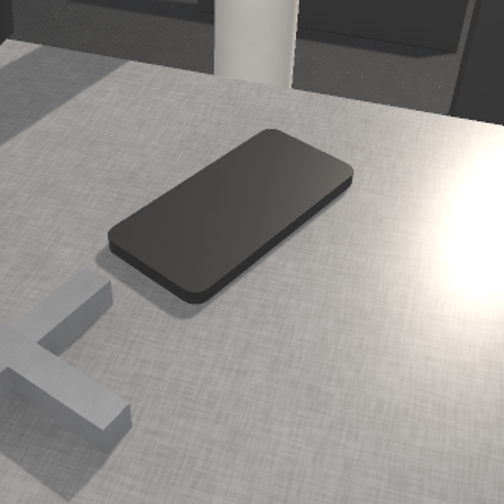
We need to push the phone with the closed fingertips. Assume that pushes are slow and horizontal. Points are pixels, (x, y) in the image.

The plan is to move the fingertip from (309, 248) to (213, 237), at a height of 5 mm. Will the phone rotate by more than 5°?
Yes
